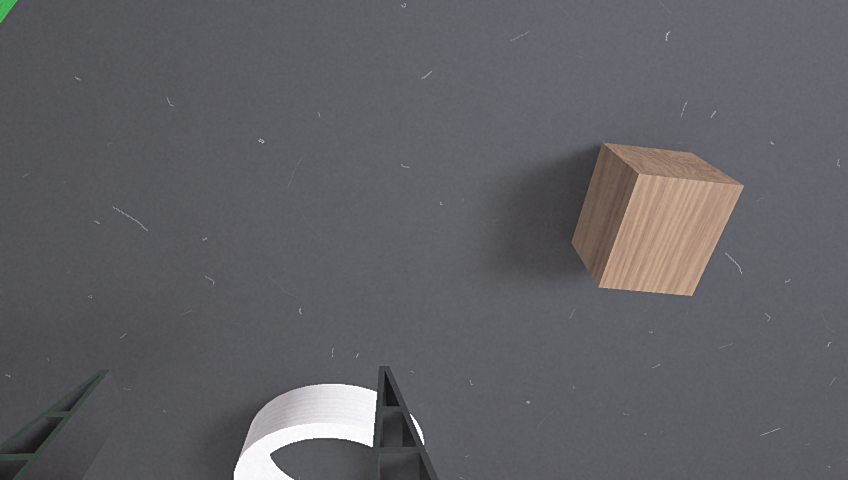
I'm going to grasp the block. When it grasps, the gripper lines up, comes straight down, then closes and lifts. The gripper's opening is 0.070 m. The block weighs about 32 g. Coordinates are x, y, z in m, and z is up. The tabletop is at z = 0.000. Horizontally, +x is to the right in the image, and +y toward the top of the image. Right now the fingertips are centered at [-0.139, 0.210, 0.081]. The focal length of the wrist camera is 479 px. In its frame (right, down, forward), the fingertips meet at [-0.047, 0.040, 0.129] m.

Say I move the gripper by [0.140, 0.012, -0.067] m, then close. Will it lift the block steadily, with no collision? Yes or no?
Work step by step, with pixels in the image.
Open fingertips: [569, 228] and [748, 227]
Their height above the table: 0.015 m
Way in: clear.
The fingers overlap it by 0.019 m from their tips.
Width at the pads: 0.035 m
Once gripped, the pads press on it head-on.
Weight: about 32 g
Center of mass: [646, 218], 0.005 m horizontally from the middle of where it's gripped
The pads can hold that.
Answer: Yes

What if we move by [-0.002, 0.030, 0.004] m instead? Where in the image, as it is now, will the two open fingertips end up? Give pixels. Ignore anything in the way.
[60, 310] and [364, 307]

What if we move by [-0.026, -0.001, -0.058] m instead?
[130, 275] and [318, 273]
